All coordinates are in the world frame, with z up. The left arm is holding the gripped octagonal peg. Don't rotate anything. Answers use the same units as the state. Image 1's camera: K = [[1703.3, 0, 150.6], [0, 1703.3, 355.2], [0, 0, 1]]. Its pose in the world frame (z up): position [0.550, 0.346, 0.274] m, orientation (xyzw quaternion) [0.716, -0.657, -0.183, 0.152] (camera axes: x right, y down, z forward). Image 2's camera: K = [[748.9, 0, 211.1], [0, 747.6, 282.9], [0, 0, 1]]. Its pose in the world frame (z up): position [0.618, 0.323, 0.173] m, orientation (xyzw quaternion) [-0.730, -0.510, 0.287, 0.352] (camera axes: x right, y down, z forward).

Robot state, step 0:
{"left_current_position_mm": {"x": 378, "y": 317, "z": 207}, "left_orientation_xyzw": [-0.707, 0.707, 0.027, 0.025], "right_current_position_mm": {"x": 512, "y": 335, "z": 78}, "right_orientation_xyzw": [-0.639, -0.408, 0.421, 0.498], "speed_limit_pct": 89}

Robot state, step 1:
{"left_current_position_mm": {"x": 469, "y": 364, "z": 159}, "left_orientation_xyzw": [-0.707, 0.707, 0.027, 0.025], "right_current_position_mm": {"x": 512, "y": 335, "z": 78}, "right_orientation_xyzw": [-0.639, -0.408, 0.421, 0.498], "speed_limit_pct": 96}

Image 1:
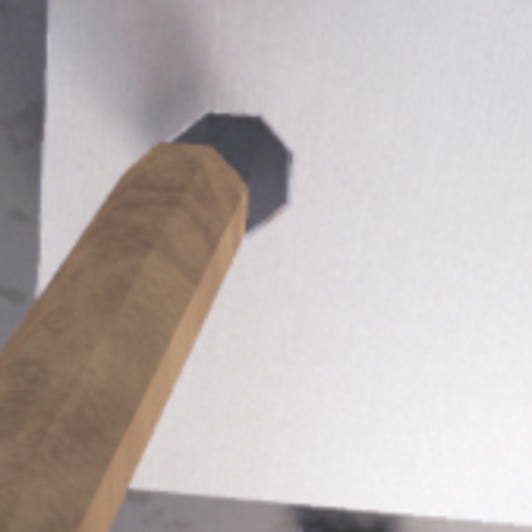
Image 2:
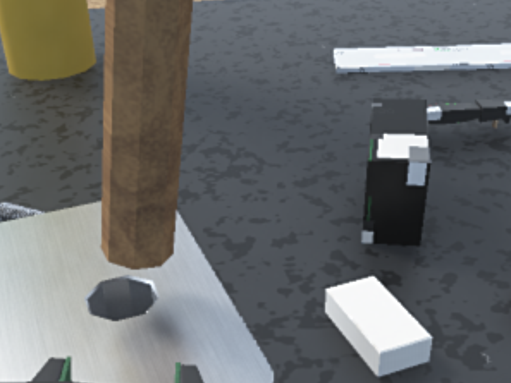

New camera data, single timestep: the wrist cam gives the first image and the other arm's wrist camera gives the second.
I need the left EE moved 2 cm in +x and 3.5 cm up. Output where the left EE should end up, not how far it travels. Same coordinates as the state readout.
{"x": 489, "y": 364, "z": 194}
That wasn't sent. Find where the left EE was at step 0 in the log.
{"x": 378, "y": 317, "z": 207}
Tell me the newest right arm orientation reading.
[-0.639, -0.408, 0.421, 0.498]
